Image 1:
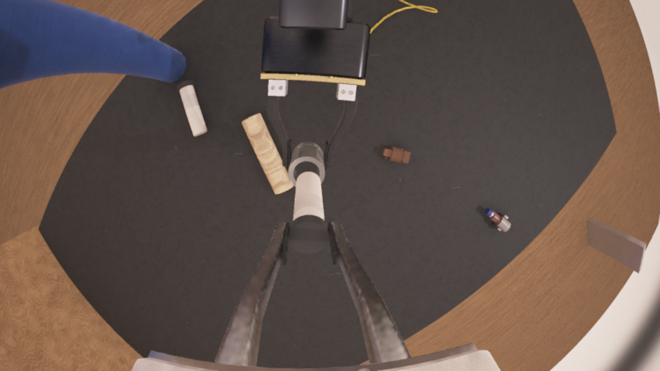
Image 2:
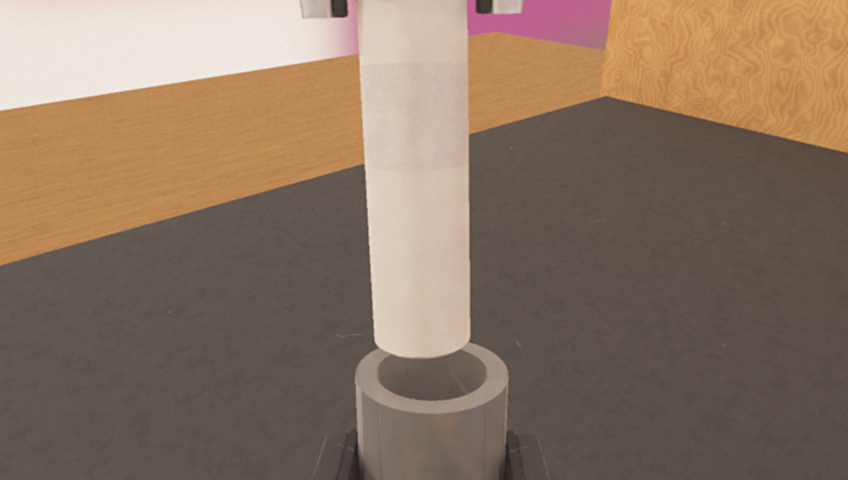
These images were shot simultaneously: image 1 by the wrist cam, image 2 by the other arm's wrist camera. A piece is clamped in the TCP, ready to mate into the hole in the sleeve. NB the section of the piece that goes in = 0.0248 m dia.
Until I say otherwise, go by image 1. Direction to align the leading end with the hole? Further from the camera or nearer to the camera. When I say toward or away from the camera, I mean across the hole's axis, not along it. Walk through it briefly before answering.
Image 1: leading end at [308, 182], hole at [306, 173]
Image 2: leading end at [422, 339], hole at [431, 370]
Let g be the gap along the axis, d the offset away from image 1's camera, and s the offset to the right in image 1
s ≈ 2.6 mm
In image 1 it looks 8.5 mm out along the axis: 0.39 g + 0.92 d - 0.01 s = 8.5
In image 2 it looks 8.0 mm out along the axis: 0.88 g + 0.48 d + 0.01 s = 8.0
Solving: g = 5.2 mm, d = 7.1 mm
So: Nearer
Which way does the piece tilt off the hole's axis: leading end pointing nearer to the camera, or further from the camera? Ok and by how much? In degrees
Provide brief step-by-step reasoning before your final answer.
If it were straight, the piece would be seen about 25° from end-on
It's seen about 26° from end-on
Its tail end leans 26 - 25 = 1° further from the camera, so its leading end points nearer to the camera
So: 1 deg nearer
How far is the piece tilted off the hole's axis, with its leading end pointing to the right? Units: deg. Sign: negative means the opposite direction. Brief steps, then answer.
Leading end at [308, 182]
50 mm back along its center line: [308, 207]
If it were straight, that would be at [307, 206]
The difference has a component of 1.4 px to the right
At about 1.16 px/mm, that's 1.4 / 1.16 = 1.2 mm
Its tail end leans asin(1.2 / 50) = 1° that way, so its leading end points to the left
So: -1
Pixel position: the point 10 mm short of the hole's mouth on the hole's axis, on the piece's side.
[306, 177]
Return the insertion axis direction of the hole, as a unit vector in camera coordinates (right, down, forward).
[-0.05, -0.44, 0.90]
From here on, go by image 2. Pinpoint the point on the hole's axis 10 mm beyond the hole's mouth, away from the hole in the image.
[431, 334]
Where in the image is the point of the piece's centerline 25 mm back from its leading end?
[419, 247]
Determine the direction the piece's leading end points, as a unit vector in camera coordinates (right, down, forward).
[0.03, 0.97, 0.26]
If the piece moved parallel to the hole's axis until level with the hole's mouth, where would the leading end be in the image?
[422, 357]
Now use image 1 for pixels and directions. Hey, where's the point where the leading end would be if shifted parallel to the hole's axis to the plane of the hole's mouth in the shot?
[308, 180]
